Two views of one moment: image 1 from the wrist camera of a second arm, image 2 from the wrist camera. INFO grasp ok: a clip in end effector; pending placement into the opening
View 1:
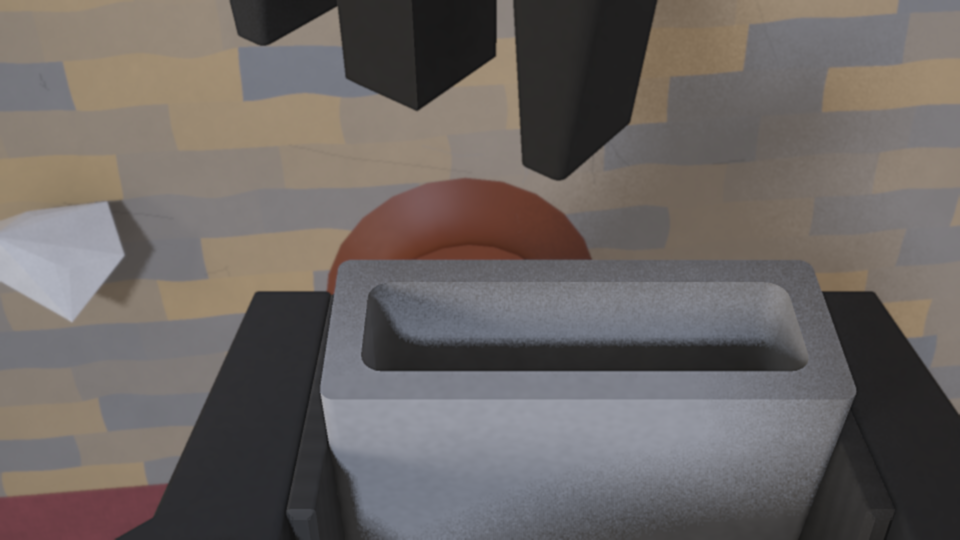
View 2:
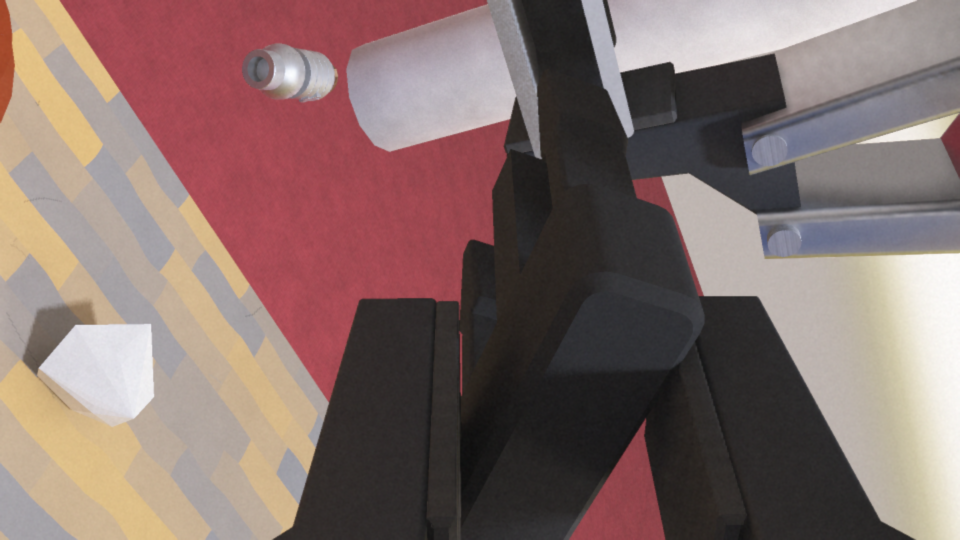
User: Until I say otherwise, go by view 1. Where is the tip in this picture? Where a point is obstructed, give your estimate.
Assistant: (422, 74)
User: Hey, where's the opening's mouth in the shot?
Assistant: (581, 324)
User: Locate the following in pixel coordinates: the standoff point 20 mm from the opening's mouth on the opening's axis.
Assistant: (606, 74)
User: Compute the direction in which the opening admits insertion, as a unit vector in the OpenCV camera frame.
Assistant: [0.00, 0.73, 0.68]
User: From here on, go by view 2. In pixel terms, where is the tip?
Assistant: (531, 178)
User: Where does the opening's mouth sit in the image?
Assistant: (552, 27)
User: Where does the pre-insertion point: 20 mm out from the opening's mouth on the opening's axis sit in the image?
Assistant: (564, 96)
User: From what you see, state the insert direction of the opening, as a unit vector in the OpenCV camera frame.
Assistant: [-0.01, -0.56, 0.83]
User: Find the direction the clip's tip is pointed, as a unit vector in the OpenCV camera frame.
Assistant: [-0.01, -0.57, 0.82]
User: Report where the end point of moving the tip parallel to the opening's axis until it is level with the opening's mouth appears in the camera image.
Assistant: (525, 117)
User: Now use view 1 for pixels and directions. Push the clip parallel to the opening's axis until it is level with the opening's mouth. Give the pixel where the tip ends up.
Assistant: (430, 262)
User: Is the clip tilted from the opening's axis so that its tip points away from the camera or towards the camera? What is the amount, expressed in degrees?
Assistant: 0°
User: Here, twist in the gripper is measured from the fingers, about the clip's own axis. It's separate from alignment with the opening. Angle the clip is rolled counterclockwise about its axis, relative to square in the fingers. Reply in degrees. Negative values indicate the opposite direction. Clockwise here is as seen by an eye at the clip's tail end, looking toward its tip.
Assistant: -21
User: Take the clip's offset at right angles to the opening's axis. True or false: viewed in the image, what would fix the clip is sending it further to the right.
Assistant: True
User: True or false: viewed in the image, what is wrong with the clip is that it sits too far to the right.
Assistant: False
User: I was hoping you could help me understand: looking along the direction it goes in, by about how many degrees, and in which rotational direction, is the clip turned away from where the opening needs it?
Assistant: 38° clockwise
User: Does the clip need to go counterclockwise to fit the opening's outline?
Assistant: Yes
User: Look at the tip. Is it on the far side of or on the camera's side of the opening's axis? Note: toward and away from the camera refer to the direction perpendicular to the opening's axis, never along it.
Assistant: Far side
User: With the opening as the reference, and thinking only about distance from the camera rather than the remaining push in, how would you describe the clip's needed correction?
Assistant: Closer to the camera
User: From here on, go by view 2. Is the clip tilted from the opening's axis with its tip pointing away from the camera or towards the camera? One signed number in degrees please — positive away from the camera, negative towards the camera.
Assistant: 0
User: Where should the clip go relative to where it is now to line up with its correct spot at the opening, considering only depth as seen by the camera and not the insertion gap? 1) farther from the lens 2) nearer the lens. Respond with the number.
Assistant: 2
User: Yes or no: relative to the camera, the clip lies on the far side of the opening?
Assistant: Yes
